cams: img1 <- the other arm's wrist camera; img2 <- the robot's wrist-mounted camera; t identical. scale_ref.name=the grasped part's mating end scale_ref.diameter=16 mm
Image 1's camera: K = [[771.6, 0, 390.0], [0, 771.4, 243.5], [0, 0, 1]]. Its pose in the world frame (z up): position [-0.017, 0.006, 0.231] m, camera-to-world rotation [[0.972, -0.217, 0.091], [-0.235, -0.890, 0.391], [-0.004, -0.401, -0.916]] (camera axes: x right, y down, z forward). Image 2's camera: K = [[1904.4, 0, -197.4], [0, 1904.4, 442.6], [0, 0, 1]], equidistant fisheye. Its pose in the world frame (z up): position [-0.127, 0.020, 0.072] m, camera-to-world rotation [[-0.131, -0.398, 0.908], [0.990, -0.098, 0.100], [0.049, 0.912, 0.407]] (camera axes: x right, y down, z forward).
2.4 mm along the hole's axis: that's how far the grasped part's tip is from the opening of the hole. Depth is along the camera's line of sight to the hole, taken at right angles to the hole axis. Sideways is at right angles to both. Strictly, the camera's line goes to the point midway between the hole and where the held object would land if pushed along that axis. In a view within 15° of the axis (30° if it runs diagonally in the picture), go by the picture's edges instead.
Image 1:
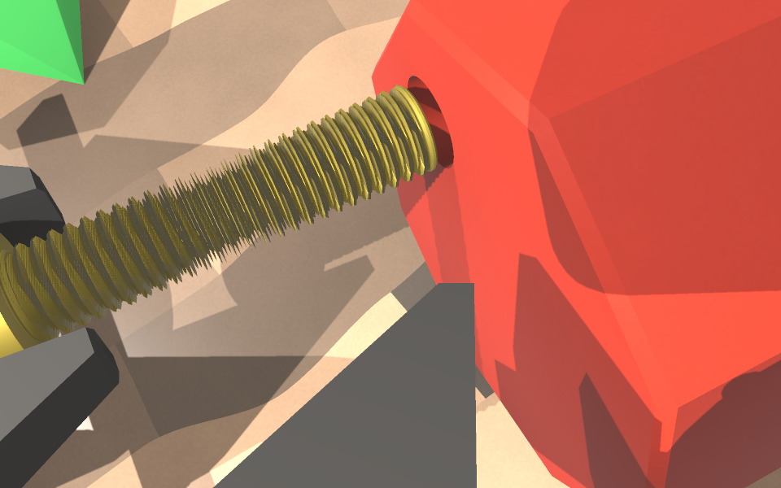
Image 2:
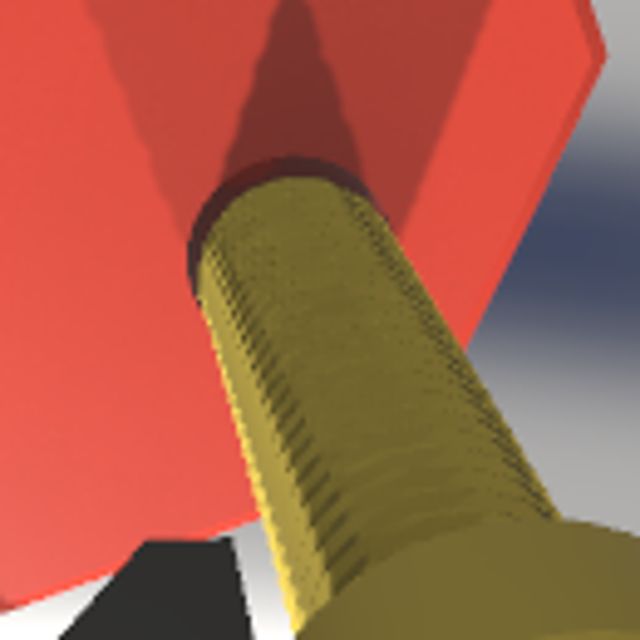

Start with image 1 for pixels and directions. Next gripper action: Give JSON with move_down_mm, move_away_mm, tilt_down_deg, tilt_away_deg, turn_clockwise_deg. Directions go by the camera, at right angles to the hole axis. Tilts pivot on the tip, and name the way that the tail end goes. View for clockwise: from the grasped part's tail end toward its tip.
{"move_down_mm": 0.1, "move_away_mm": 0.1, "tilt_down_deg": 0, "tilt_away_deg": 0, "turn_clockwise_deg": 0}
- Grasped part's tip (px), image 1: (417, 127)
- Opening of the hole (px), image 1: (430, 122)
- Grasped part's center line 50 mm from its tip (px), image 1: (134, 249)
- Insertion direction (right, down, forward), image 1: [0.90, -0.41, 0.18]
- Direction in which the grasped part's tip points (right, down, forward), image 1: [0.90, -0.41, 0.18]
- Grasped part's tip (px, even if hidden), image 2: (295, 270)
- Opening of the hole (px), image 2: (291, 258)
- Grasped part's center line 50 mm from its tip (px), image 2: (427, 574)
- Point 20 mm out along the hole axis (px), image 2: (332, 350)
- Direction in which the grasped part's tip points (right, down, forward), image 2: [0.09, -0.41, 0.91]
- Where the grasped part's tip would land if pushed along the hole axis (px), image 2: (291, 260)
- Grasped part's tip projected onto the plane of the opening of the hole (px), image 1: (430, 122)
